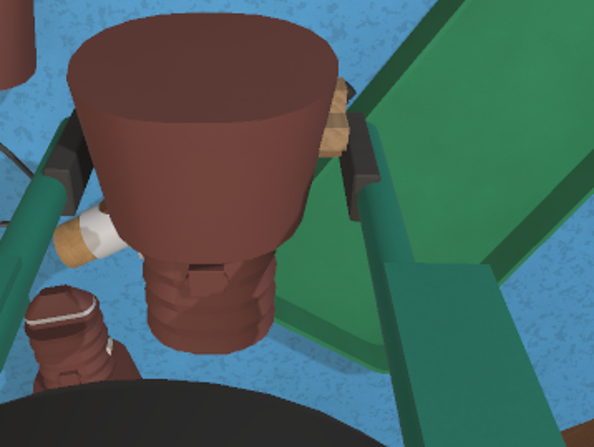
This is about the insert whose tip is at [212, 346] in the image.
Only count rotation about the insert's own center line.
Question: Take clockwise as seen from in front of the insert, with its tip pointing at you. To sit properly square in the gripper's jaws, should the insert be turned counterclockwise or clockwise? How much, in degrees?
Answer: 2 degrees counterclockwise
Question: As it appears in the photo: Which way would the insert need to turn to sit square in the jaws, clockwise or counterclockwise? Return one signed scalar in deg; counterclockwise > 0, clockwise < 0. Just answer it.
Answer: -2
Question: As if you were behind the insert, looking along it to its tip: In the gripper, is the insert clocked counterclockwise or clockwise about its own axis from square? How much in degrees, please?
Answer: 2 degrees counterclockwise
